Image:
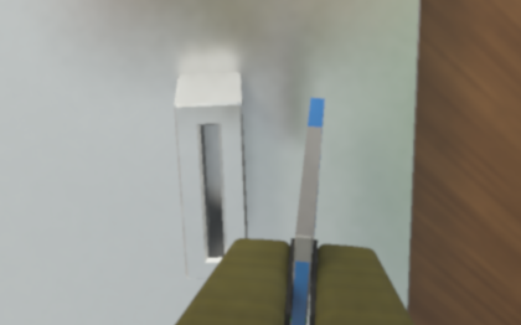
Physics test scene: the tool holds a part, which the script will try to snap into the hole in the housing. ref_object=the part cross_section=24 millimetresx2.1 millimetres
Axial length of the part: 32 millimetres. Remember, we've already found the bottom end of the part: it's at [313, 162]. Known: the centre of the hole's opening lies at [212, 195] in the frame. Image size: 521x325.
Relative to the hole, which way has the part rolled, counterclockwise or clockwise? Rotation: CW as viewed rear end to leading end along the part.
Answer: Clockwise
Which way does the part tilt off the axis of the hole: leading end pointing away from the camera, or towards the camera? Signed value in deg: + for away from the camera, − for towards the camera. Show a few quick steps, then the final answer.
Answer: If it were straight, the part would be seen about 28° from end-on
It's seen about 36° from end-on
Its rear end leans 36 - 28 = 8° away from the camera, so its leading end points towards the camera
=> -8
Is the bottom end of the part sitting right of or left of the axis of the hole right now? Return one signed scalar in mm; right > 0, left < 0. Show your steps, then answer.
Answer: Leading end at [313, 162], hole at [212, 195]
Gap along the axis ≈ 3.9 mm
Pushed straight in, it lands at [311, 151]
Its miss has a component of 101.4 px right
Scale that way ≈ 6.18 px/mm
Offset = 101.4 / 6.18 = 16.4 mm
=> 16.4
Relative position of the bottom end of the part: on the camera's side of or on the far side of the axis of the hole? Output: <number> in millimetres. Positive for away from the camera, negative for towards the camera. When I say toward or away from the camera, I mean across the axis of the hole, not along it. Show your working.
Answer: Leading end at [313, 162], hole at [212, 195]
Gap along the axis ≈ 3.9 mm
Pushed straight in, it lands at [311, 151]
Its miss has a component of 36.1 px towards the camera
Scale that way ≈ 5.48 px/mm
Offset = 36.1 / 5.48 = 6.6 mm
=> -6.6
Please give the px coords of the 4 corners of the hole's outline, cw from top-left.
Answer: [200, 126], [217, 126], [224, 259], [208, 259]
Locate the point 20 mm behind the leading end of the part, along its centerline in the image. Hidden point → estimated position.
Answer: [305, 247]
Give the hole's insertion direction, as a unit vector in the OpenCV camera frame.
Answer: [0.00, -0.38, 0.93]
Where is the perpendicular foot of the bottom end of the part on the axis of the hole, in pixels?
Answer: [212, 207]
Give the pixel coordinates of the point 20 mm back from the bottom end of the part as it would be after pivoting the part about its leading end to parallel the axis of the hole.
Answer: [326, 230]
